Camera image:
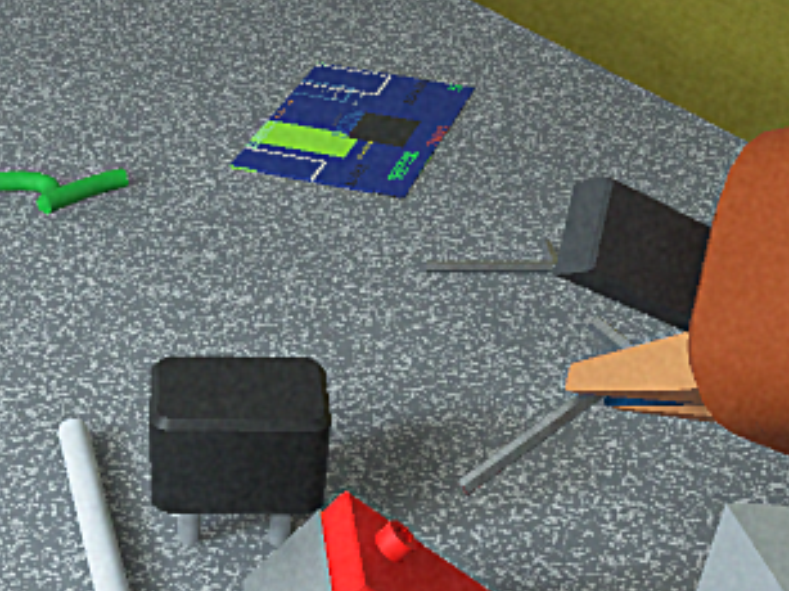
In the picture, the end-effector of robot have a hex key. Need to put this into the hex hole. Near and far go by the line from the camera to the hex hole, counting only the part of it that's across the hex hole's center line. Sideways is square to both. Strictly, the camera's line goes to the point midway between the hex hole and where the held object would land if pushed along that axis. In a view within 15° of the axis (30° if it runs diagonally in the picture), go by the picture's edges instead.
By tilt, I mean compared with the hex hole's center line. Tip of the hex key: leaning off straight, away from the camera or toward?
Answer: Toward

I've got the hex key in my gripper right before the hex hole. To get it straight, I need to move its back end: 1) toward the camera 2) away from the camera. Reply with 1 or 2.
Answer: 1

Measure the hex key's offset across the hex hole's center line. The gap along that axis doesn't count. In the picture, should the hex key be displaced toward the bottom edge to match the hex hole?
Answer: No

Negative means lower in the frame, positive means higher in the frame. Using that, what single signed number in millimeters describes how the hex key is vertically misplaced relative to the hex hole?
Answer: -1 mm

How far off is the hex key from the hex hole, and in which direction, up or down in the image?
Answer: 1 mm down

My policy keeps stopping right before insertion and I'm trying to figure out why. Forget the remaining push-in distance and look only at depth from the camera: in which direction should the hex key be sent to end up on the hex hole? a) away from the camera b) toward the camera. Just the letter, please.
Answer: a
